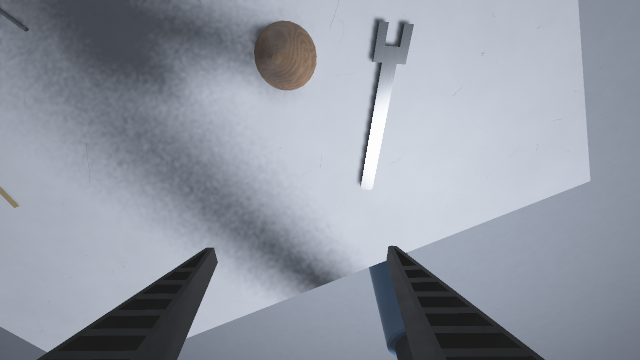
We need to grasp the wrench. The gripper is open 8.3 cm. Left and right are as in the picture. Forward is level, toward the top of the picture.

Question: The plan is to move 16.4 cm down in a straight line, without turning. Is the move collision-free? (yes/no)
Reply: no
